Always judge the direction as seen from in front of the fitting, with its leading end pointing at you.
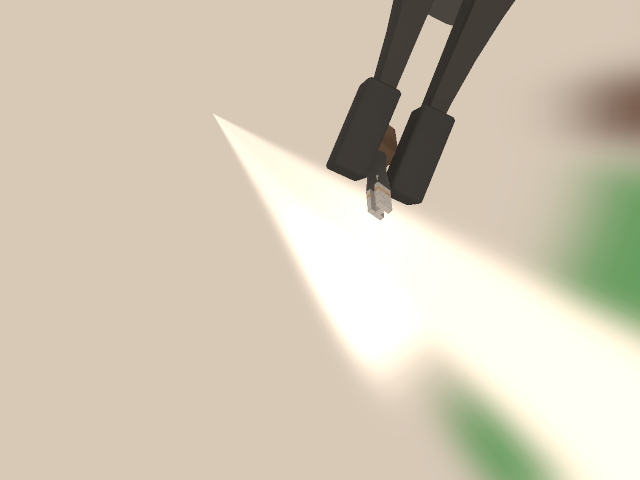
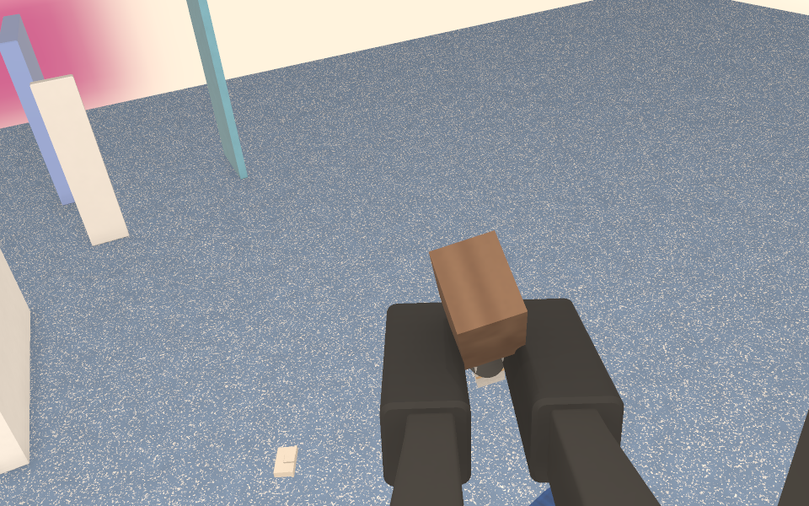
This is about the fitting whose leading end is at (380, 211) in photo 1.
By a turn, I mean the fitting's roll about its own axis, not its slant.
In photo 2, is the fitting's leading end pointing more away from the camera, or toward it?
Away

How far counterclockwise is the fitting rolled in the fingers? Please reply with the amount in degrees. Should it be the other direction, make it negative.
-15
